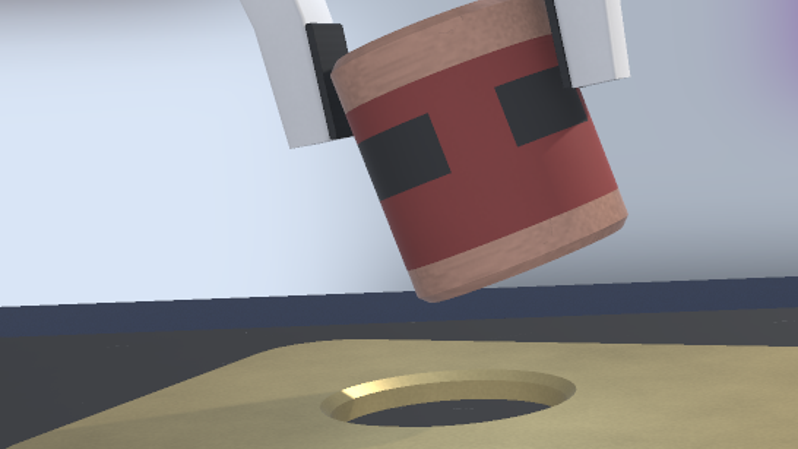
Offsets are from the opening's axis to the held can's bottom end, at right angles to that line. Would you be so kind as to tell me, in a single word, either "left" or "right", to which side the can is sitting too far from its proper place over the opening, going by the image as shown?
right

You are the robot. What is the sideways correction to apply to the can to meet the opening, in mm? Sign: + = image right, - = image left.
-17.5 mm

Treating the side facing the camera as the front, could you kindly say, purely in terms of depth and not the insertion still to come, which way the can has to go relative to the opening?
Toward the front

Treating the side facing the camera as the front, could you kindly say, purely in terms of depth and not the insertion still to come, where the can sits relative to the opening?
Behind it

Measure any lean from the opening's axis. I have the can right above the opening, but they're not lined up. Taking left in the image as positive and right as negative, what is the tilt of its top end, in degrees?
18°

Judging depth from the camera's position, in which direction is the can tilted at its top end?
Away from the camera's position

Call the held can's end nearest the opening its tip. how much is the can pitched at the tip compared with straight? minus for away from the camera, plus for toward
+5°
